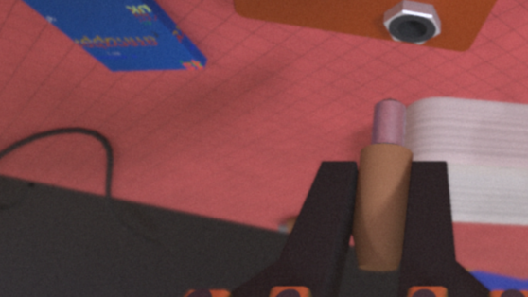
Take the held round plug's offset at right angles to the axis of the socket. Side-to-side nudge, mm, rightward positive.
4.7 mm

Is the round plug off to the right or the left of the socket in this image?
The left

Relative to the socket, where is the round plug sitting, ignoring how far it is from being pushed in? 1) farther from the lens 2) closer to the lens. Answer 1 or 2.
2
